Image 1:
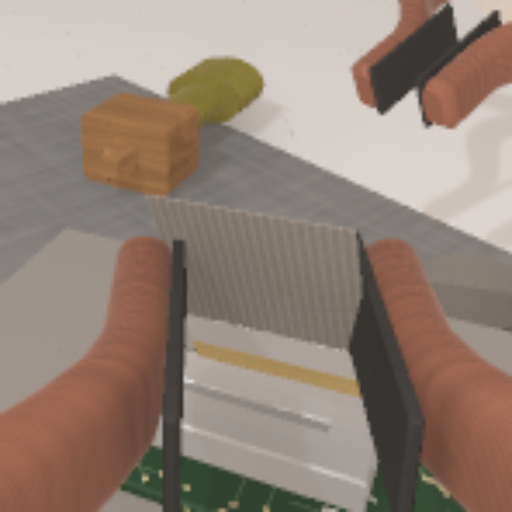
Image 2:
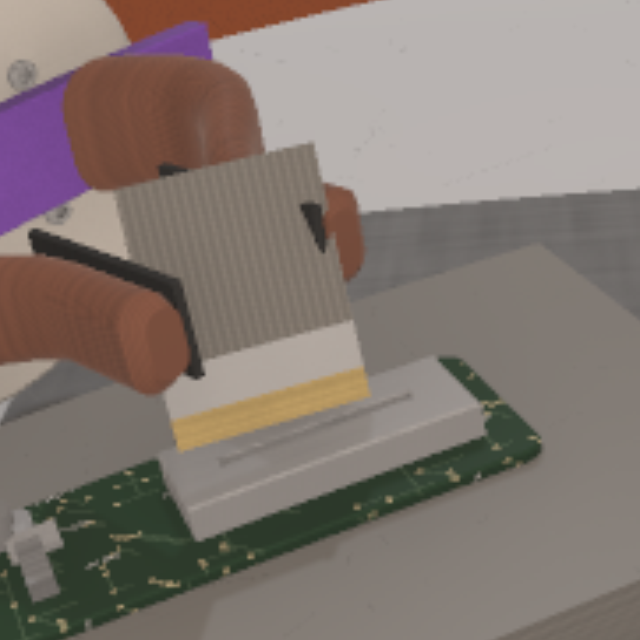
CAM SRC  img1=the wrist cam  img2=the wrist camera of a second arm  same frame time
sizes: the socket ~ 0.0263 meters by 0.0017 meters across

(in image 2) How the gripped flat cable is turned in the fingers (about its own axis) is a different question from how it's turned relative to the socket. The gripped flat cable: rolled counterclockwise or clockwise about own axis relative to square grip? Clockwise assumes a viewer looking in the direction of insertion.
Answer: Clockwise
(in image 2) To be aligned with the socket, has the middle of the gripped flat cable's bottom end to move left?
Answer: No
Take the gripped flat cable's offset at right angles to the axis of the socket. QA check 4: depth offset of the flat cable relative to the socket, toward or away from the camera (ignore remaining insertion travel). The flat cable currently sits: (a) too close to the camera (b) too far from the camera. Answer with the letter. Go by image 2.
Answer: a
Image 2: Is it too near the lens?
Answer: Yes
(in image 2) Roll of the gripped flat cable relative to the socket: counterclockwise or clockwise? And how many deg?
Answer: 1.1 degrees clockwise
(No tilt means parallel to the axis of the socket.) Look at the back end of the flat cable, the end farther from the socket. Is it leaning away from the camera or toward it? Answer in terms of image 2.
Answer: Away
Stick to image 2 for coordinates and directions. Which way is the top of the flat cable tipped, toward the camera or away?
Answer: away
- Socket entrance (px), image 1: [236, 399]
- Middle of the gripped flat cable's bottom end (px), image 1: [281, 375]
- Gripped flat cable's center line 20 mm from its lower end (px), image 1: [261, 284]
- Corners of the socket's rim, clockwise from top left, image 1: [153, 370], [330, 422], [327, 430], [148, 377]
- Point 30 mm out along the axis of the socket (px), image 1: [241, 206]
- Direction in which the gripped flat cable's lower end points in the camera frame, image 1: [0.19, 0.76, 0.62]
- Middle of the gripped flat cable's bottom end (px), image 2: [275, 423]
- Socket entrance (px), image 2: [316, 426]
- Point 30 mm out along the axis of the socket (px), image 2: [273, 215]
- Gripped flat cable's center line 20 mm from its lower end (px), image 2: [237, 267]
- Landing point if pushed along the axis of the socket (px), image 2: [281, 450]
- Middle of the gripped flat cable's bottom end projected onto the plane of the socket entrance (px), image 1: [280, 399]
